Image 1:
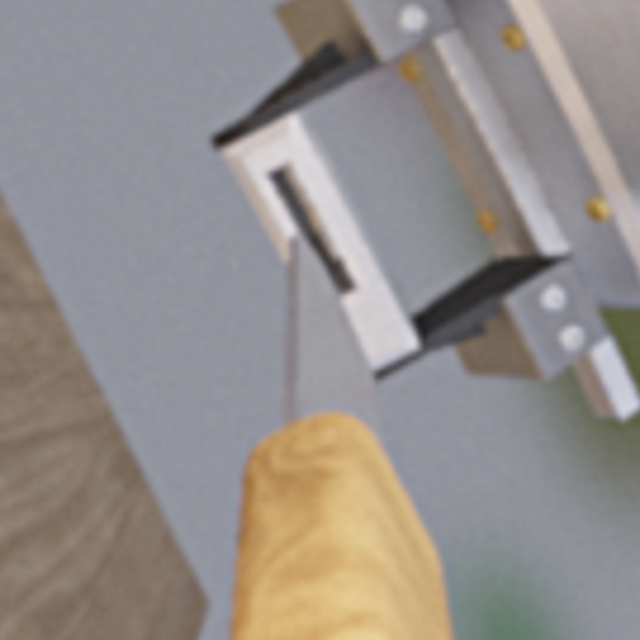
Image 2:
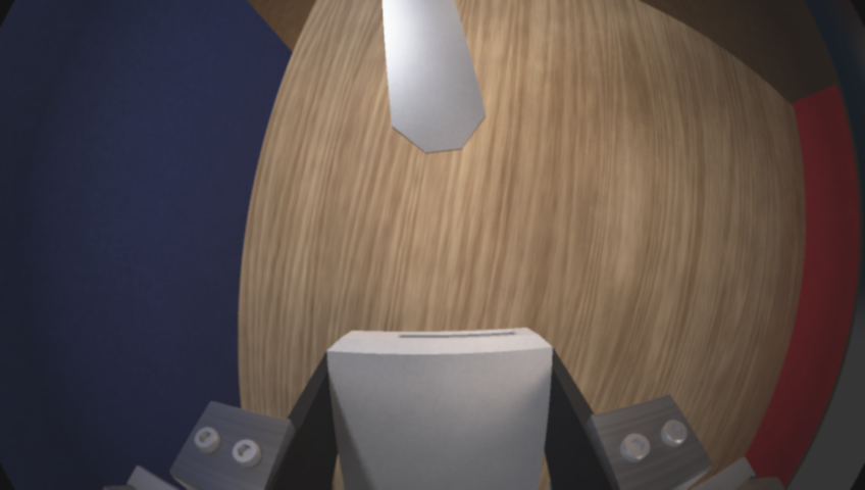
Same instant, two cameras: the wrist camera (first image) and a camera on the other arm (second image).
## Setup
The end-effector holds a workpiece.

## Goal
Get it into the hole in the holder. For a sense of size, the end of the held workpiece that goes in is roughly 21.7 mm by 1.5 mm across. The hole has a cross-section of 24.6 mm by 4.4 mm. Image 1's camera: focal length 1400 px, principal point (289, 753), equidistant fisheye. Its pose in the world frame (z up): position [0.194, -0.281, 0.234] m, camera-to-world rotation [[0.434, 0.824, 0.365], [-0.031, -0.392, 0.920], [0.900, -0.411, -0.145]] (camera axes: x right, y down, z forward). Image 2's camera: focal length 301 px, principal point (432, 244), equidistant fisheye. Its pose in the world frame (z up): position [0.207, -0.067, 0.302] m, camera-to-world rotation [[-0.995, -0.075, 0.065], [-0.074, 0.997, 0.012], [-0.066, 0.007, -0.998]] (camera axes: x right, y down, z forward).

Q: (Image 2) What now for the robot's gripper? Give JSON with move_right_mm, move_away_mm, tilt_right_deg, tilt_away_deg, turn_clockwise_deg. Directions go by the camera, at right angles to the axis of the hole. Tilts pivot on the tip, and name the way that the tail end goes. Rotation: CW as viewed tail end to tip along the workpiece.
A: {"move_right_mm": 2.1, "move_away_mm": 1.9, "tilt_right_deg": 6, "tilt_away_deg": -3, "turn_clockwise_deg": -1}
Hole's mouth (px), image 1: (312, 231)
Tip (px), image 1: (330, 285)
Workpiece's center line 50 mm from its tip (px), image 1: (338, 432)
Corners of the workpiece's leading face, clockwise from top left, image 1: (315, 262), (320, 260), (345, 307), (341, 310)
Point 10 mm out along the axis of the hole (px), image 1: (312, 241)
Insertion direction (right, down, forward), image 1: [0.02, -0.51, 0.86]
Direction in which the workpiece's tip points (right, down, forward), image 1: [0.01, -0.61, 0.79]
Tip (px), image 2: (443, 151)
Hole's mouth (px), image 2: (457, 334)
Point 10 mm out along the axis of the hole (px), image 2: (457, 288)
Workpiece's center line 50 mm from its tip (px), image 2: (420, 11)
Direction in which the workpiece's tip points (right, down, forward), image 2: [0.12, 0.98, -0.14]
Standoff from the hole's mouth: 39.6 mm
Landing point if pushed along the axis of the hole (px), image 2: (447, 336)
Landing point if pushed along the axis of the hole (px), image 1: (328, 238)
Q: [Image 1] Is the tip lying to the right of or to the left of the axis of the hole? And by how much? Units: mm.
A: Right, 2.6 mm
